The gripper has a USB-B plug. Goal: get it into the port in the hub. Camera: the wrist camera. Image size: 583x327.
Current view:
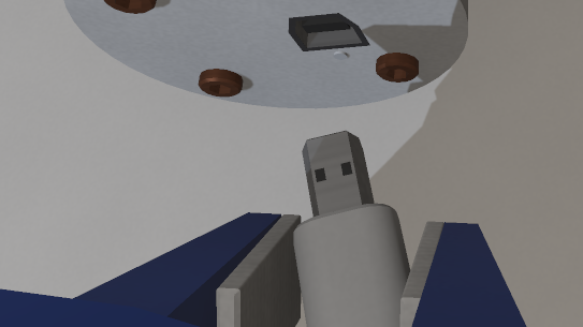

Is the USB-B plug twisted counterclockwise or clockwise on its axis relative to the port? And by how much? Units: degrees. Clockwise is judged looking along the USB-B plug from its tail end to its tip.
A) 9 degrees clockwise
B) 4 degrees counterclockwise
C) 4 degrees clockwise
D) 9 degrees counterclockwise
A
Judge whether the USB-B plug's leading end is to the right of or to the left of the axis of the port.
Right
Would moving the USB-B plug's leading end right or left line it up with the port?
Left
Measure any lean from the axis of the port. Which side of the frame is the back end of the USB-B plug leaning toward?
Right
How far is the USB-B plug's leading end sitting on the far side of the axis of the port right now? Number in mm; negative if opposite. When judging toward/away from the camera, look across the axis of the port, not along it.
5.9
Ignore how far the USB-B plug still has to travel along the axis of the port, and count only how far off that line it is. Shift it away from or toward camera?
Toward
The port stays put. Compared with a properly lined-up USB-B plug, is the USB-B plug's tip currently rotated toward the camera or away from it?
The tip is rotated 5° away from the camera.
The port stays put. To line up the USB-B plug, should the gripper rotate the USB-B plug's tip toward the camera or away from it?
Rotate the tip 5° toward the camera.
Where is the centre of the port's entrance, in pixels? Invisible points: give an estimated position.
x=325, y=32
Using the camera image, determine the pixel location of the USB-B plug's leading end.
x=331, y=145
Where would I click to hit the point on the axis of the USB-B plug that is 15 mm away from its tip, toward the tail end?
x=350, y=245
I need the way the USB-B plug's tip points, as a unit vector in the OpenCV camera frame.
[-0.26, -0.86, 0.45]
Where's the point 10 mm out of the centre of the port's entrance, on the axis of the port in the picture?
x=320, y=96
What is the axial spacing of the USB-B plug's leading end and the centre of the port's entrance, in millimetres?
14.6
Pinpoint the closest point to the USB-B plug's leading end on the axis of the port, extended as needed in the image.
x=317, y=127
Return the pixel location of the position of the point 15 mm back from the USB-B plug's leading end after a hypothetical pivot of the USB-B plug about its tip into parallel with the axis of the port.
x=323, y=250
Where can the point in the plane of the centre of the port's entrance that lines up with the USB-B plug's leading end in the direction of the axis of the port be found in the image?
x=337, y=53
